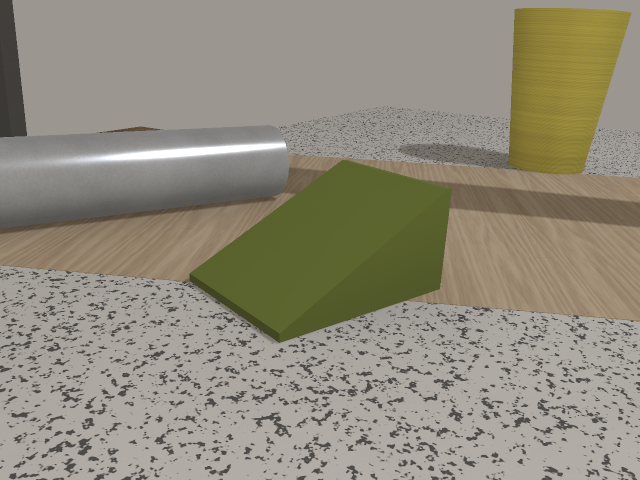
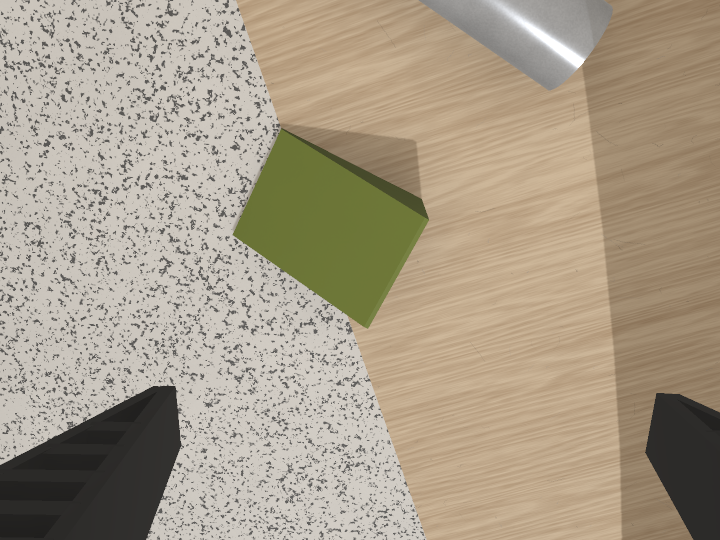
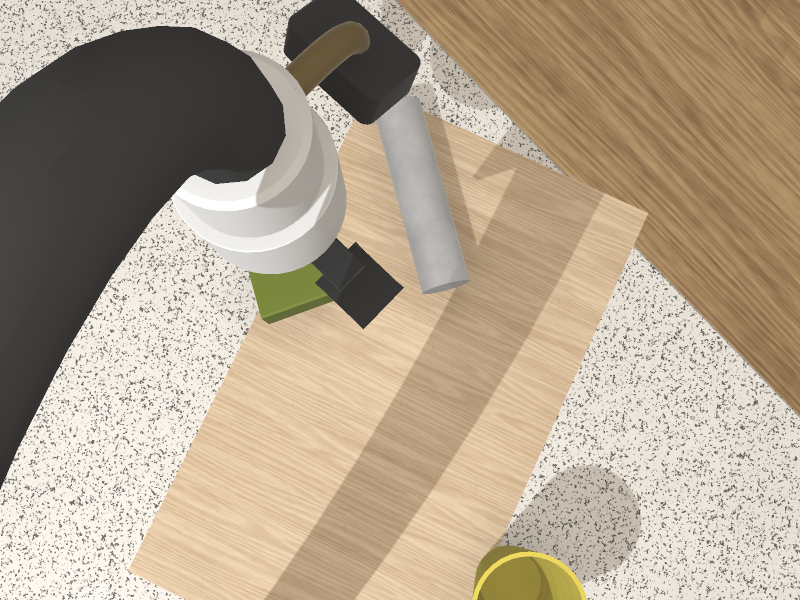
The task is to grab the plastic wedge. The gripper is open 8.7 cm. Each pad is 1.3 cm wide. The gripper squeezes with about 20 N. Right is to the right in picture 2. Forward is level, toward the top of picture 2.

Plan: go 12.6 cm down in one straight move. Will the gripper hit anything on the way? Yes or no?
No
